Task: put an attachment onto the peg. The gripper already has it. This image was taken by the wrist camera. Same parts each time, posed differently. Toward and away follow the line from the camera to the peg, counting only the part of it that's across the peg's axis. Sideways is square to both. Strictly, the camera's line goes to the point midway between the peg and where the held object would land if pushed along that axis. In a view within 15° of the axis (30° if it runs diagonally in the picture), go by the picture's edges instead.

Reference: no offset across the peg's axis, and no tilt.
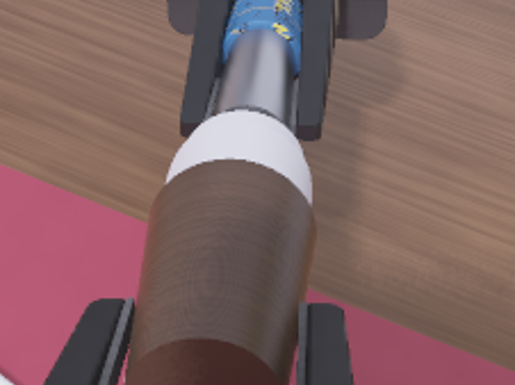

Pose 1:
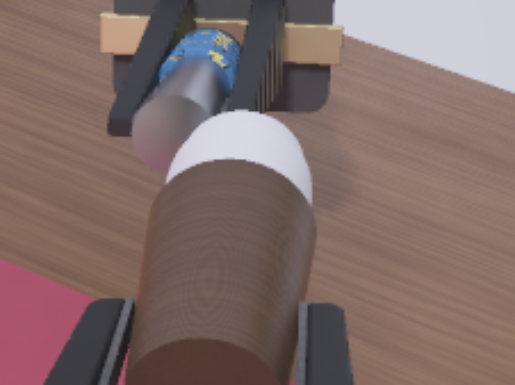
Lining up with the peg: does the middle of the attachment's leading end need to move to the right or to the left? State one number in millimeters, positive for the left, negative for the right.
+16.0
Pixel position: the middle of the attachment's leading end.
(243, 165)
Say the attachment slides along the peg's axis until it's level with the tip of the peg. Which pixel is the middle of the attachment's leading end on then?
(246, 149)
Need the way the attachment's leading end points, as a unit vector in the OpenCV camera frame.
[0.00, -0.38, 0.92]

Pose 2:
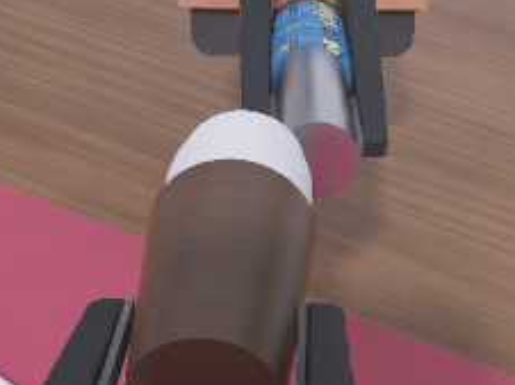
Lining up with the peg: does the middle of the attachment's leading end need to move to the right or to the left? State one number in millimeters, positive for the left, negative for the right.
-15.1
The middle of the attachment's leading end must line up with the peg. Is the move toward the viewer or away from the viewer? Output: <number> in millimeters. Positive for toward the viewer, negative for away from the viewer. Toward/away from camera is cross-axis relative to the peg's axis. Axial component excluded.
-0.3
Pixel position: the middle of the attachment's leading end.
(243, 165)
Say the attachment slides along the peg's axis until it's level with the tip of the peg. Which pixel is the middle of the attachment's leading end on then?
(244, 159)
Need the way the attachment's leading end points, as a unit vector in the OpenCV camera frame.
[0.00, -0.38, 0.92]

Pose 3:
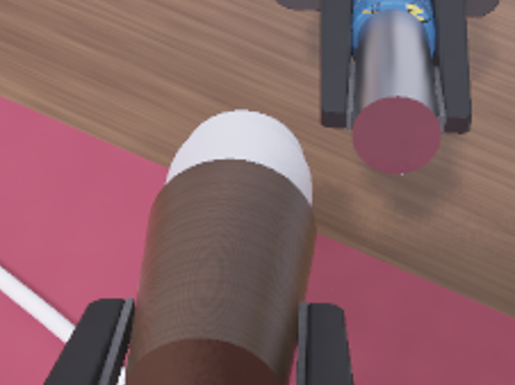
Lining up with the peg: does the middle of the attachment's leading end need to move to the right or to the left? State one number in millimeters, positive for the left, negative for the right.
-30.2
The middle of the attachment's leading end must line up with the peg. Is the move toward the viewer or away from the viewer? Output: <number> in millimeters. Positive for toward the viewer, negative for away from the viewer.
+10.3
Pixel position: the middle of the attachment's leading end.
(243, 165)
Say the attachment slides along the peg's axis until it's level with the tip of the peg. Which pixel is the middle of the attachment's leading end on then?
(244, 162)
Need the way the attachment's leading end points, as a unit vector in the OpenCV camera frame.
[0.00, -0.38, 0.92]

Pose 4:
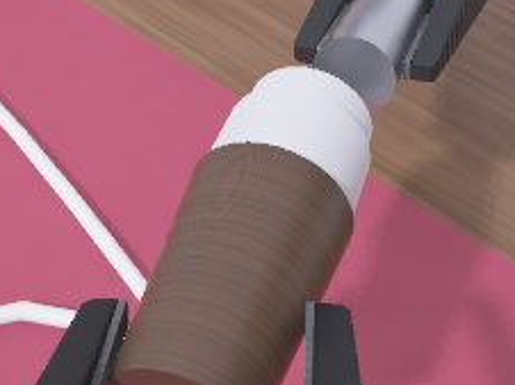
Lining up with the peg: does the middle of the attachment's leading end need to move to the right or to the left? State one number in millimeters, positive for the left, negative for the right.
-3.2
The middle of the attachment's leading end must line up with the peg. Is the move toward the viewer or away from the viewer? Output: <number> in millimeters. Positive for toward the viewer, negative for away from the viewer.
+5.3
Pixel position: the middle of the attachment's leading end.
(310, 117)
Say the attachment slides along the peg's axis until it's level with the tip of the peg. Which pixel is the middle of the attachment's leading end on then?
(329, 86)
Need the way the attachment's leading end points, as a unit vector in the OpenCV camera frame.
[0.27, -0.58, 0.77]

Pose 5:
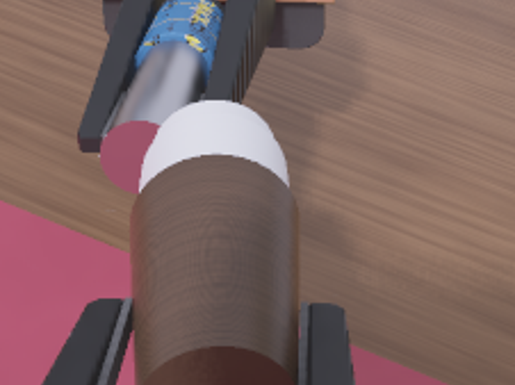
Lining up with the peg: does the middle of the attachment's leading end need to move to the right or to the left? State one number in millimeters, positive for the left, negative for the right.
+14.1
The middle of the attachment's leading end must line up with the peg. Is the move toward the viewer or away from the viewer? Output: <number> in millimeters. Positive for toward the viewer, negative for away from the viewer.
-10.0
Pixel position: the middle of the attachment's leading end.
(214, 153)
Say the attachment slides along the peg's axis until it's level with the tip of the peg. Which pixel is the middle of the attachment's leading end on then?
(218, 137)
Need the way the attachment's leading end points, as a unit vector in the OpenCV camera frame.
[-0.11, -0.43, 0.90]

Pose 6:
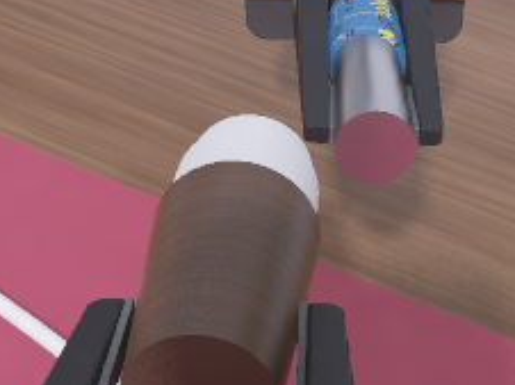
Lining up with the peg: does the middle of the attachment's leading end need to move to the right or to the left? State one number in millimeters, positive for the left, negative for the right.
-26.2
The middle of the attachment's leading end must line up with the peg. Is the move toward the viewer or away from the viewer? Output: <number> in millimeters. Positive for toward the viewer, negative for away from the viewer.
-0.9
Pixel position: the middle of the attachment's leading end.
(251, 170)
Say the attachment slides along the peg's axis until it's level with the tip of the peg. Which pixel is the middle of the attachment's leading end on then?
(255, 141)
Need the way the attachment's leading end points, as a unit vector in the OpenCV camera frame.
[0.04, -0.36, 0.93]

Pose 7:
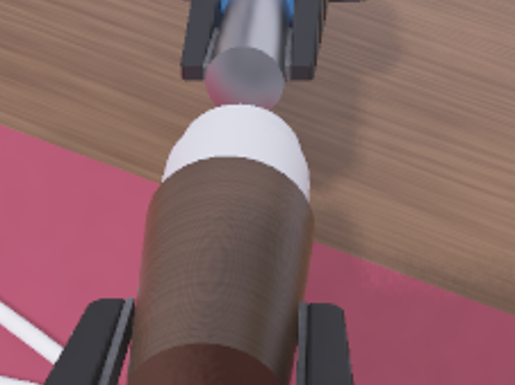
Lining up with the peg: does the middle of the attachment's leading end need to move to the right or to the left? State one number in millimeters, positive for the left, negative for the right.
+2.0
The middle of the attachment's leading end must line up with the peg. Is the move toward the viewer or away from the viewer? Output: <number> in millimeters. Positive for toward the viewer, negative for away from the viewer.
+4.7
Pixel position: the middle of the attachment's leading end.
(240, 158)
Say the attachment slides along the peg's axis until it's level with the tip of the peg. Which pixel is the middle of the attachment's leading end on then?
(249, 102)
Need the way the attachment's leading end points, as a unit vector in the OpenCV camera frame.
[-0.01, -0.41, 0.91]
